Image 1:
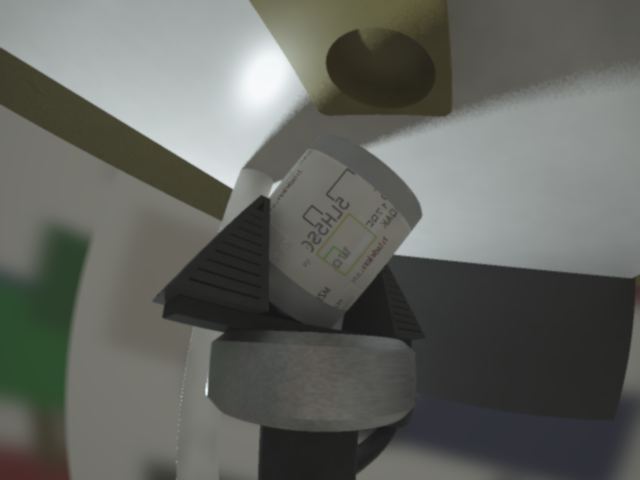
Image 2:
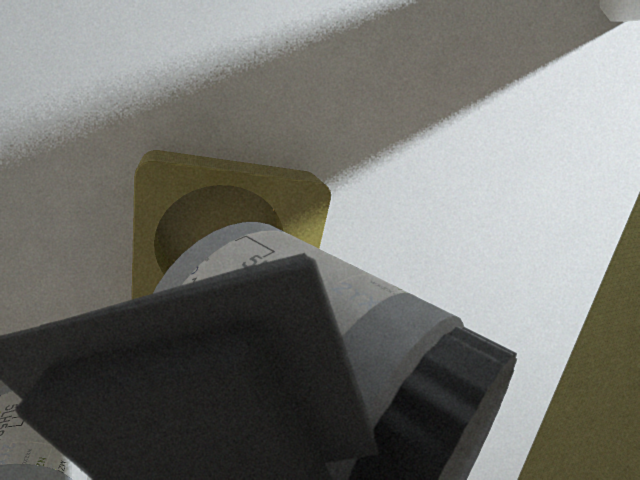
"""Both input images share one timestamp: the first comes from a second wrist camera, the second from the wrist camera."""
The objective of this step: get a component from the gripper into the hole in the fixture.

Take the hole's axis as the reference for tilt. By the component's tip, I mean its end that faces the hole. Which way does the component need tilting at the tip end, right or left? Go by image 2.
Right
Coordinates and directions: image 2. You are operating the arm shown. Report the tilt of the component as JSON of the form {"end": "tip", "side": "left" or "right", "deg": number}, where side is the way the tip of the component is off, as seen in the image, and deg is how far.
{"end": "tip", "side": "left", "deg": 28.6}
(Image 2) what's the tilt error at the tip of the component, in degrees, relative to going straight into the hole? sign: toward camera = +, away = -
+4.8°
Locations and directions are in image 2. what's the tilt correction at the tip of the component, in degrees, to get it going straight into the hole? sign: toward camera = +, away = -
-4.8°
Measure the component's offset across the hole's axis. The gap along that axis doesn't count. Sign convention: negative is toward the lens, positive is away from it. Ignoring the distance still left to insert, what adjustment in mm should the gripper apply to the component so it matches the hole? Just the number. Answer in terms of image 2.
9
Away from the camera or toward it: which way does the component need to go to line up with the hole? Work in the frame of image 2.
away
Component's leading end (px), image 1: [371, 175]
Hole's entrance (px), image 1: [379, 72]
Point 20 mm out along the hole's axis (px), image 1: [375, 94]
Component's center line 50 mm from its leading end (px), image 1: [307, 254]
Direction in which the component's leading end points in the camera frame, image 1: [0.63, -0.78, -0.06]
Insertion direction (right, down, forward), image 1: [0.24, -0.94, 0.22]
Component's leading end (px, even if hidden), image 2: [230, 306]
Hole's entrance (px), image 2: [222, 246]
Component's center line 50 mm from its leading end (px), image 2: [338, 389]
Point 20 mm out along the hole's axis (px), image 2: [226, 263]
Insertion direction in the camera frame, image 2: [-0.31, -0.41, 0.86]
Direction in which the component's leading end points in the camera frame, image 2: [-0.73, -0.34, 0.59]
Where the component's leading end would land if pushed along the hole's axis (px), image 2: [217, 230]
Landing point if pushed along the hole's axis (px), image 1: [388, 82]
